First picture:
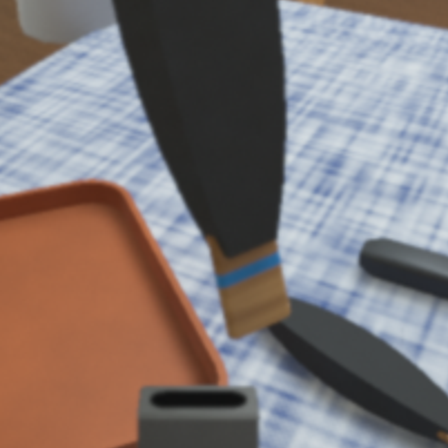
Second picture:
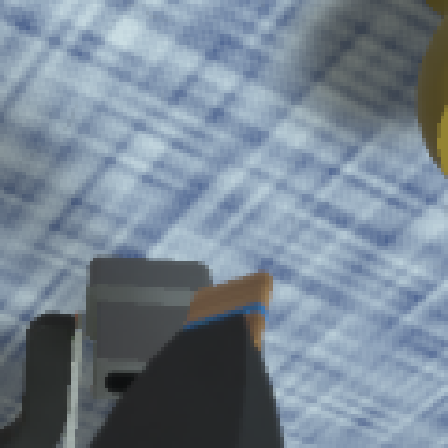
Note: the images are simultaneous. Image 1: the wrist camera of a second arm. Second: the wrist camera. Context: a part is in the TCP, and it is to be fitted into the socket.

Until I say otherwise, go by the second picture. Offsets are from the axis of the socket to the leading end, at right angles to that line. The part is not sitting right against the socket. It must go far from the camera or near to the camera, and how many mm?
Far from the camera, by 14.3 mm.

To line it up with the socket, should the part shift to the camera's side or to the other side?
the other side

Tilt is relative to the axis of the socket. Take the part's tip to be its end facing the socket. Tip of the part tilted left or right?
Right

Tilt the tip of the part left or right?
Left

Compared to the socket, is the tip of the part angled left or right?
Right.

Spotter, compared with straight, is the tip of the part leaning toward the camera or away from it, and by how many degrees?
Away from the camera, 5°

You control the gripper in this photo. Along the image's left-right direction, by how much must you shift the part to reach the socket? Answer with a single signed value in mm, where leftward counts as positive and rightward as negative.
+11.1 mm

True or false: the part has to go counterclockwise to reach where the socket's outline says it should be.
False.

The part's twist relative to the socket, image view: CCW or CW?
CCW
